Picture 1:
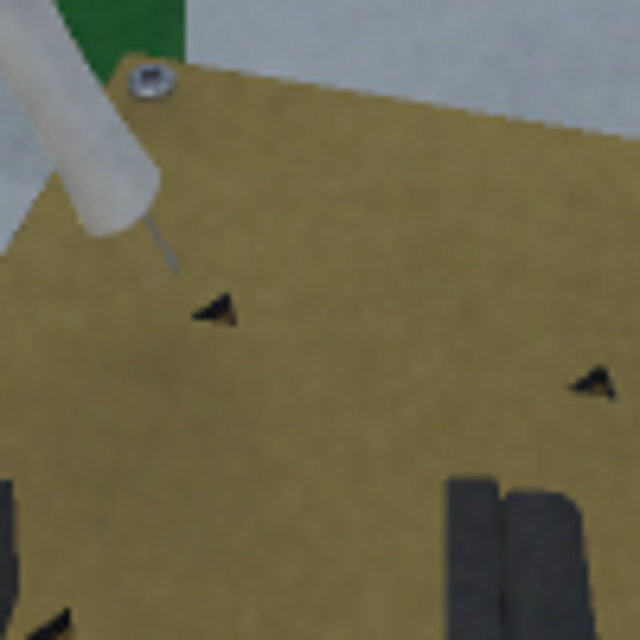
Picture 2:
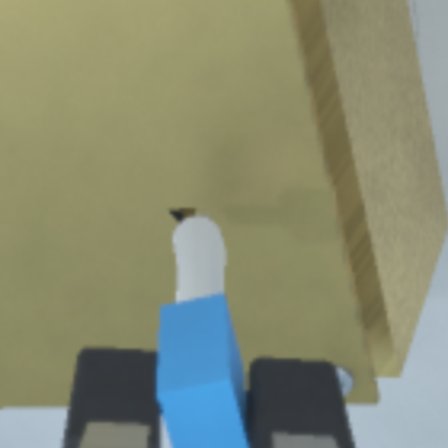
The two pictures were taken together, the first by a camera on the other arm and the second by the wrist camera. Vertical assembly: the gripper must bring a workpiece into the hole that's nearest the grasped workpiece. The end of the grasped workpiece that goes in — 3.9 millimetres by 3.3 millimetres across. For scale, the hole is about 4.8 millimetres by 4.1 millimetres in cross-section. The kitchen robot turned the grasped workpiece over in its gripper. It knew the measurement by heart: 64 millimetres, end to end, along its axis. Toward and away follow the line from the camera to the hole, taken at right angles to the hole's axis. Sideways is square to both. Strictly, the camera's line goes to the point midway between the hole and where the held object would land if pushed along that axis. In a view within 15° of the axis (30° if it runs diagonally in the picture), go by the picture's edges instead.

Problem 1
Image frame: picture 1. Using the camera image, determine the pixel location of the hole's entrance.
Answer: (218, 311)

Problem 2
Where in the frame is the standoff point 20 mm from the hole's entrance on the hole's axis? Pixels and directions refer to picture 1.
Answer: (199, 162)

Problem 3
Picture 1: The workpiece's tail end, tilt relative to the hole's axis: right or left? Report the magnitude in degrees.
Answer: left, 19°

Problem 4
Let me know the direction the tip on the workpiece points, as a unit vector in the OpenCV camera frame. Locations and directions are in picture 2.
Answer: [0.07, -0.33, 0.94]

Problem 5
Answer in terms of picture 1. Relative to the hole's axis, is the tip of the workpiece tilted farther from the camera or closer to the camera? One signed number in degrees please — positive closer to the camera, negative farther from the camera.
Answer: 7

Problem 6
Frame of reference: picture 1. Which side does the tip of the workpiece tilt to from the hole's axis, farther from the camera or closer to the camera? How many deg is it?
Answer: closer, 7°

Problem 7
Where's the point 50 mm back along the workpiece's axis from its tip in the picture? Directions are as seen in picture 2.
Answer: (203, 369)

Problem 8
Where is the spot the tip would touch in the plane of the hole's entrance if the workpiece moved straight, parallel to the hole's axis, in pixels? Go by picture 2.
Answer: (207, 209)

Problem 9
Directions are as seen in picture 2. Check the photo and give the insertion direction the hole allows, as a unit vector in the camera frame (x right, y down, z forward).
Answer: [0.38, -0.42, 0.82]

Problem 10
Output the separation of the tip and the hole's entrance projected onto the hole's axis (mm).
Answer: 4.5 mm

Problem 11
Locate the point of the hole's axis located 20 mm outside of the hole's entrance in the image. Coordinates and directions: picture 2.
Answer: (141, 276)

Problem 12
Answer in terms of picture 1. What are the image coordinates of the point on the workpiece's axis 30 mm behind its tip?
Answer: (32, 49)

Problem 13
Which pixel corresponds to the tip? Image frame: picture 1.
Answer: (169, 279)

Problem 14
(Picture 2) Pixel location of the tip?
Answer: (198, 221)

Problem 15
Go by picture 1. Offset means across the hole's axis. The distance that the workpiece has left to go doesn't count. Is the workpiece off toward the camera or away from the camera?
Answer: away from the camera

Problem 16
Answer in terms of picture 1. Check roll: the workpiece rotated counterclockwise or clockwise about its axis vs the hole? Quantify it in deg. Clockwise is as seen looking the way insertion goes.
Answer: Unclear from this view: probably between 28° clockwise and 9° counterclockwise. A closer look or another angle would help.

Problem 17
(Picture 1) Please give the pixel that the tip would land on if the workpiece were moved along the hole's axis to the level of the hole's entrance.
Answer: (174, 311)

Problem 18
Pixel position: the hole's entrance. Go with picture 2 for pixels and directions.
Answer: (184, 217)
